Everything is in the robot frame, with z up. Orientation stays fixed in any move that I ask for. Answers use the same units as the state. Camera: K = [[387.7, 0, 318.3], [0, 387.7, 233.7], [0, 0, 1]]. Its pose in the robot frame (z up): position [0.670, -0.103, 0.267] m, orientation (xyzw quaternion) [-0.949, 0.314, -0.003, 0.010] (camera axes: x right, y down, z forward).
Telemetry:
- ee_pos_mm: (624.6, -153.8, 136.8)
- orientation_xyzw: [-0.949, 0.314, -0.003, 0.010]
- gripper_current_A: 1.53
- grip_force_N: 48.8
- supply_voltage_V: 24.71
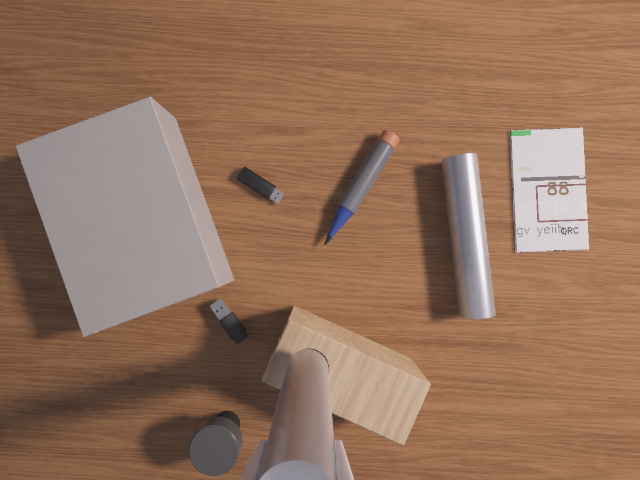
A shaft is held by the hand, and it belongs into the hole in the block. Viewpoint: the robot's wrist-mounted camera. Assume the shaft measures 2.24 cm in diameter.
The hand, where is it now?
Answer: (624.6, -153.8, 136.8)

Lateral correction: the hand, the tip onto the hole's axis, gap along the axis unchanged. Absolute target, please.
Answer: (623.2, -156.6, 136.8)

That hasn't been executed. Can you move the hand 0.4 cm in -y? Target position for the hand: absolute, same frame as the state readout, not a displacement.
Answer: (624.6, -157.8, 136.8)
